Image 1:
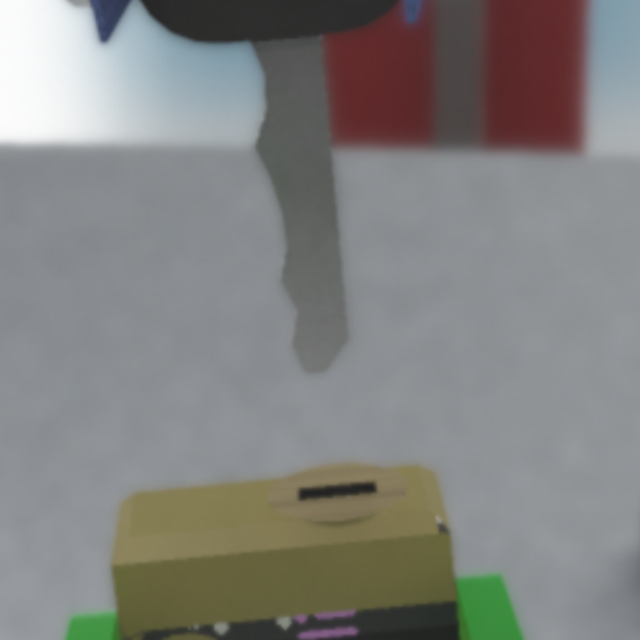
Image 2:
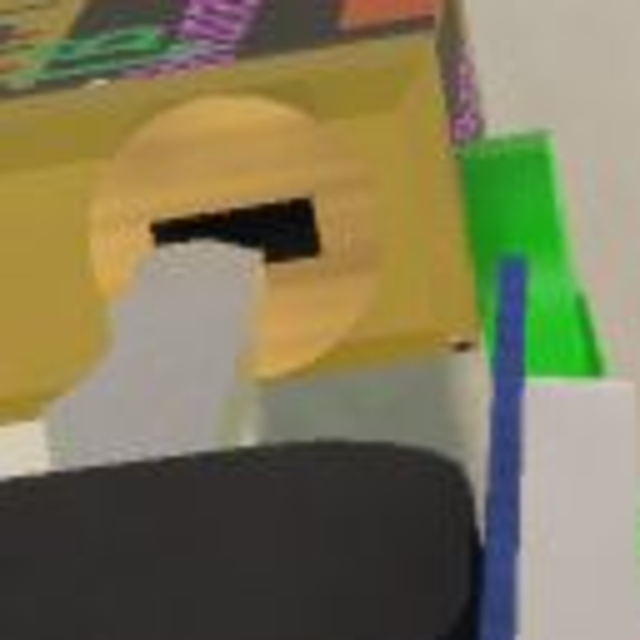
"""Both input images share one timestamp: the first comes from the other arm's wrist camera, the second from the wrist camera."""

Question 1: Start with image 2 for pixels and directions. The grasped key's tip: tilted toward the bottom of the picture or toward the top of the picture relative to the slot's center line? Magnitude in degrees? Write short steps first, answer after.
Tip at (187, 269)
30 mm back along its center line: (116, 507)
If it were straight, that would be at (112, 486)
The difference has a component of 21.9 px toward the bottom of the picture
At about 28.75 px/mm, that's 21.9 / 28.75 = 0.8 mm
Its tail end leans asin(0.8 / 30) = 2° that way, so its tip points toward the top of the picture
=> 2° up
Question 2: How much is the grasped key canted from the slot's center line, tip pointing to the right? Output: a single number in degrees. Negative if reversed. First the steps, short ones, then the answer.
Tip at (187, 269)
30 mm back along its center line: (116, 507)
If it were straight, that would be at (112, 486)
The difference has a component of 3.6 px to the right
At about 30.41 px/mm, that's 3.6 / 30.41 = 0.1 mm
Its tail end leans asin(0.1 / 30) = 0° that way
=> 0
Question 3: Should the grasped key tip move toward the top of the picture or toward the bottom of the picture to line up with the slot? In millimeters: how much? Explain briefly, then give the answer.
Tip at (187, 269), slot at (236, 238)
Gap along the axis ≈ 11.3 mm
Pushed straight in, it lands at (209, 207)
Its miss has a component of 31.7 px toward the top of the picture
Scale that way ≈ 22.4 px/mm
Offset = 31.7 / 22.4 = 1.4 mm
=> 1.4 mm down
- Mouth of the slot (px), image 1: (337, 491)
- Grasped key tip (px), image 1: (315, 369)
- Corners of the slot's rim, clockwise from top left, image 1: (297, 489), (375, 481), (377, 493), (298, 501)
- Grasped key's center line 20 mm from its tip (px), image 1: (293, 153)
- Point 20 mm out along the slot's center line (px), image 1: (316, 281)
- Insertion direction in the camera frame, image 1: [0.10, 0.95, 0.30]
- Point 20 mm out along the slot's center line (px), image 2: (199, 358)
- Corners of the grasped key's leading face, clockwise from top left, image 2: (158, 246), (208, 239), (217, 293), (167, 299)
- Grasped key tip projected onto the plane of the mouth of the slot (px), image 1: (326, 485)
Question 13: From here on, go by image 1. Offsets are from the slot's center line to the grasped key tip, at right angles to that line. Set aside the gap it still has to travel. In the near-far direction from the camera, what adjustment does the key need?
Move it nearer the camera.
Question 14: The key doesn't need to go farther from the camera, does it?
No, it doesn't.
